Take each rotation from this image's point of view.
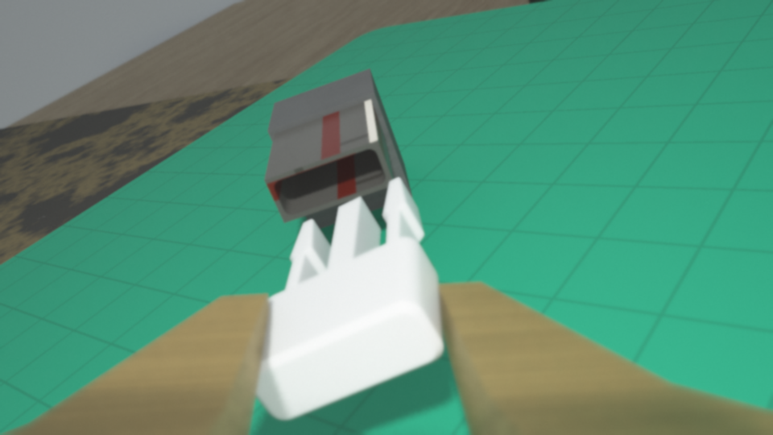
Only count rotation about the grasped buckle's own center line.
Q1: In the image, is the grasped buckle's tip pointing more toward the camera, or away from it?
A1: away

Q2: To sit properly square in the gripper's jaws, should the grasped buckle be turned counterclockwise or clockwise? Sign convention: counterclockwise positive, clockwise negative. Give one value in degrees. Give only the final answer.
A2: -27.1

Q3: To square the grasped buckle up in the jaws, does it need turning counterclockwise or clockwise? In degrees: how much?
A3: clockwise, 27.1°
